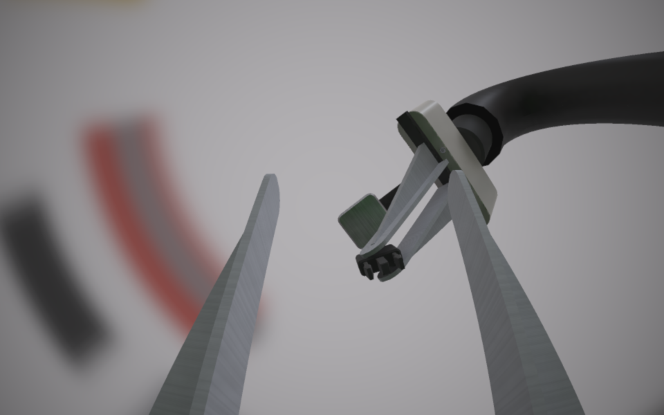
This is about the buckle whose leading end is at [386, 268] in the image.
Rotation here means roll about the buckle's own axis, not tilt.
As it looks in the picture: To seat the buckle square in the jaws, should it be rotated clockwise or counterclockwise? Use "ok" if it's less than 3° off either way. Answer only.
Counterclockwise

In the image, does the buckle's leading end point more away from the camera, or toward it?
Toward

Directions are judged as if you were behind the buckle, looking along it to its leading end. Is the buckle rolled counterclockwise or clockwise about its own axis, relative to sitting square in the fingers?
Counterclockwise
